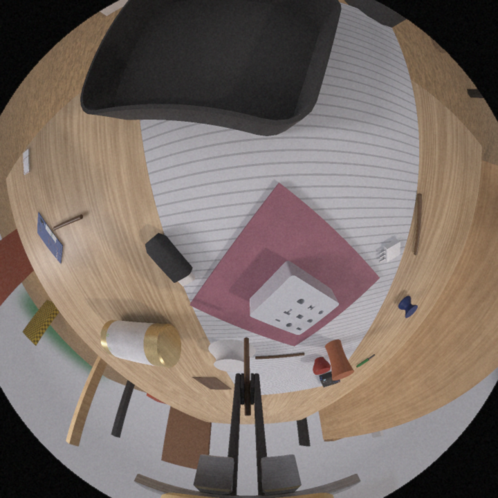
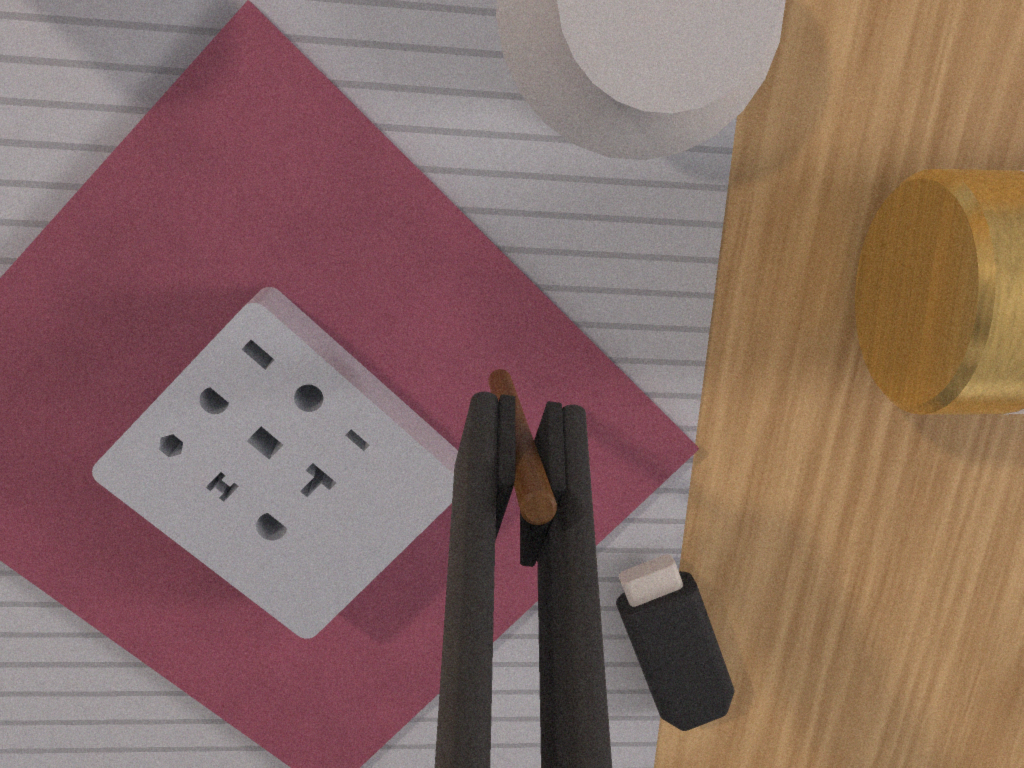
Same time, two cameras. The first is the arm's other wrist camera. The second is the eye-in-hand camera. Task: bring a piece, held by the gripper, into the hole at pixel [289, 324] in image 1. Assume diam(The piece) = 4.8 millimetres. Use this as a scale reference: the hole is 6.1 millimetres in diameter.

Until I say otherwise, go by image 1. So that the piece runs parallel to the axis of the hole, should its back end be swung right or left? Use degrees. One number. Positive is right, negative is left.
-1

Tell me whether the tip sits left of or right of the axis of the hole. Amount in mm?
Left, 39.9 mm

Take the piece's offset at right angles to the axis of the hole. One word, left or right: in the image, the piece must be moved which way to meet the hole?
right

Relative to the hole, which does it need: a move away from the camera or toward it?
toward

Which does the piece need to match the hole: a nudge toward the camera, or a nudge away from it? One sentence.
It needs a nudge toward the camera.

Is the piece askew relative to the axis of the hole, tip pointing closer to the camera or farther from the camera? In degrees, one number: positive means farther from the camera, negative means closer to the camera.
-2

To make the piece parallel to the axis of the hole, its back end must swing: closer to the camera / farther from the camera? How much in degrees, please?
Closer, 2 degrees

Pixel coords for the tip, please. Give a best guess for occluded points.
[246, 338]

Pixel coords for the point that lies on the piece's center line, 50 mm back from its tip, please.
[247, 390]

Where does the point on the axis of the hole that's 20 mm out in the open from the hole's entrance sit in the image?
[292, 343]

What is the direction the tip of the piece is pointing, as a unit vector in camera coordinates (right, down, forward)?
[-0.02, -0.52, 0.85]

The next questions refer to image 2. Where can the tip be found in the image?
[499, 379]

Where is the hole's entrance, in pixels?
[308, 398]

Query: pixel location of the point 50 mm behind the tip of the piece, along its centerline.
[522, 456]

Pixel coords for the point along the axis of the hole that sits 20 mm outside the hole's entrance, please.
[295, 429]

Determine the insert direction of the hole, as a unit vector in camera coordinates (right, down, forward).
[-0.10, -0.27, 0.96]

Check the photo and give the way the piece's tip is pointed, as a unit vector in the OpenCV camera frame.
[-0.09, -0.24, 0.97]

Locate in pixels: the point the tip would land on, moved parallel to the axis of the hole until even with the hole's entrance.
[497, 372]

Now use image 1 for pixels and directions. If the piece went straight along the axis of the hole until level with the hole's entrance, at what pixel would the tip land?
[246, 333]

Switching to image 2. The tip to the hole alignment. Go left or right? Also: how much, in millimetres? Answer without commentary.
Left, 39.4 mm
